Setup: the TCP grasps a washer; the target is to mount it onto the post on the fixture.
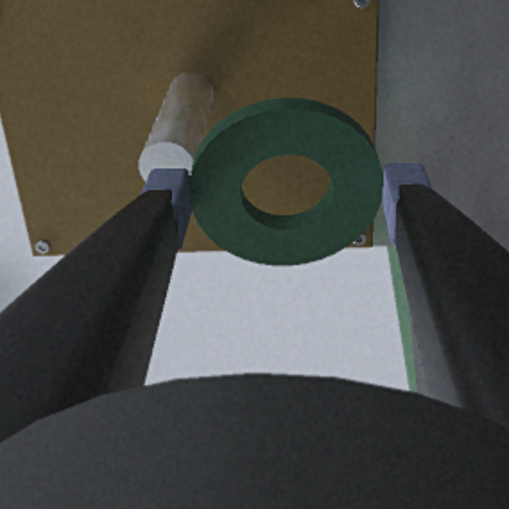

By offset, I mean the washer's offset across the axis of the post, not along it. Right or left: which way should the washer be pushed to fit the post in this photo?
It should be pushed to the left.
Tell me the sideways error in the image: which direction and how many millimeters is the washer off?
Right, 30.7 mm
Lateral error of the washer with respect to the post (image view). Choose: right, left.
Right
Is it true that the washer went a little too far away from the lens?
No
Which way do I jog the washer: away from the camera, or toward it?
away
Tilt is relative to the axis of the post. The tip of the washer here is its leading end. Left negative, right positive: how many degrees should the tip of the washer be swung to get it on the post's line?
5°
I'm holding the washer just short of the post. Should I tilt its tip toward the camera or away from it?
Away from the camera.
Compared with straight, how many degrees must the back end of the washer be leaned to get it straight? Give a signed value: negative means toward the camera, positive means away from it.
-5°
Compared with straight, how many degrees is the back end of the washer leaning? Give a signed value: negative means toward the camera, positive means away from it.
+5°
